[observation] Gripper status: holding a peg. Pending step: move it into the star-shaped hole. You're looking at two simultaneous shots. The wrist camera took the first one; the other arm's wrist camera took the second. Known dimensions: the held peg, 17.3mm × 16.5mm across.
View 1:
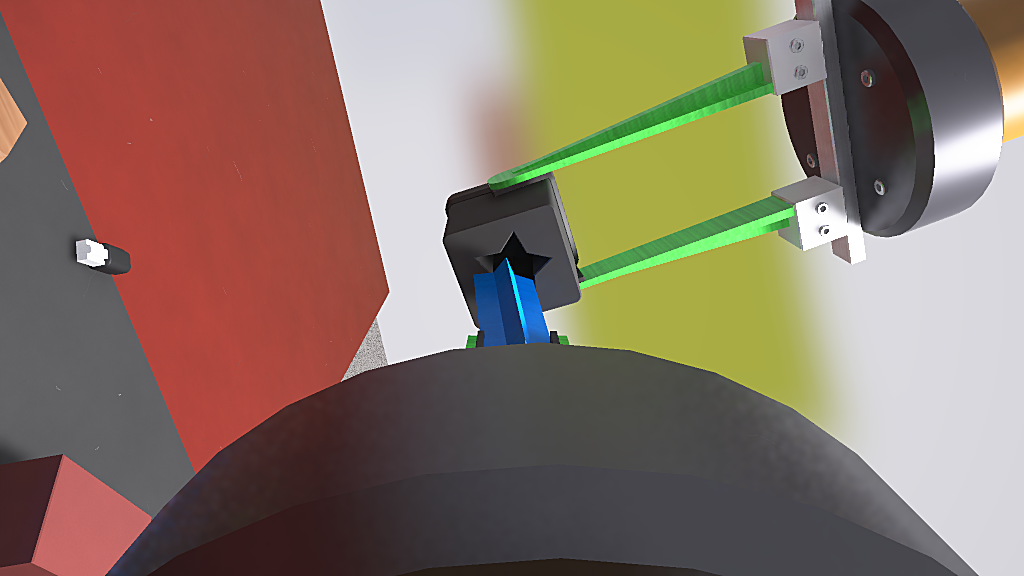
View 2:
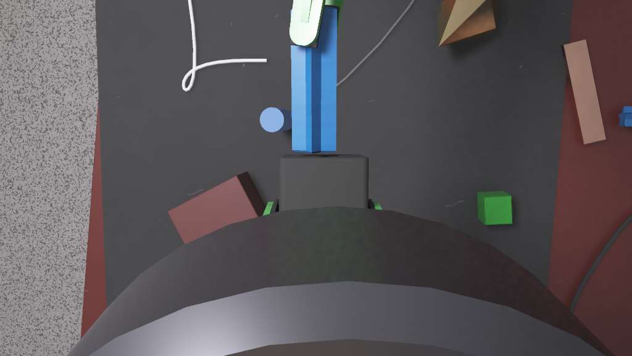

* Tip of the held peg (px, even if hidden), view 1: [501, 285]
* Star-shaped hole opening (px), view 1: [513, 269]
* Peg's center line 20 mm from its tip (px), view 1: [507, 314]
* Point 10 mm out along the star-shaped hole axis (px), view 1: [513, 283]
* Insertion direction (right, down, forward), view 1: [0.00, -0.42, 0.91]
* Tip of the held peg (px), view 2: [314, 151]
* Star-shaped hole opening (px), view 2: [323, 155]
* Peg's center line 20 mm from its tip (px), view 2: [314, 100]
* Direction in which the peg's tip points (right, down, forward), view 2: [0.00, 0.98, 0.18]
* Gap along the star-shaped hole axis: 1.6 mm
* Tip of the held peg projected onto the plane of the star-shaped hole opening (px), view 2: [314, 155]
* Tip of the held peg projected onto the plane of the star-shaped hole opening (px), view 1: [501, 283]
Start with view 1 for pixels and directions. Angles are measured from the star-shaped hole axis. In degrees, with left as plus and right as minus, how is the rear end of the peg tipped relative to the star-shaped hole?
-5°
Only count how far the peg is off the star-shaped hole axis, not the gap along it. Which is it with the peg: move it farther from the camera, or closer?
Move it closer to the camera, 4.4 mm.
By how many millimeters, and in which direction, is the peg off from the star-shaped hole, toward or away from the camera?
4.4 mm away from the camera
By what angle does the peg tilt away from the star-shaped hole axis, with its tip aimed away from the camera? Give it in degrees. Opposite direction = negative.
+2
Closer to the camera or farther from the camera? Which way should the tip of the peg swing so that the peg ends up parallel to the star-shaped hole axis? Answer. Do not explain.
Closer
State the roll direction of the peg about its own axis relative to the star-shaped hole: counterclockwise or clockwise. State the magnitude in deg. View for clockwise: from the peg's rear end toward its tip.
8° clockwise
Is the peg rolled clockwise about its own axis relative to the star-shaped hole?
Yes
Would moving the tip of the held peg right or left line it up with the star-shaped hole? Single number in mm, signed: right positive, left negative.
+3.3
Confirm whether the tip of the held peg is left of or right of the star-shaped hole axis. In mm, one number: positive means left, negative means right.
+3.3
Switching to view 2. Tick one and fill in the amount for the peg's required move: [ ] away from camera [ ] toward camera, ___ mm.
Toward camera, 4.5 mm
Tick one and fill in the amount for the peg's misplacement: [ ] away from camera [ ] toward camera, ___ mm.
Away from camera, 4.5 mm
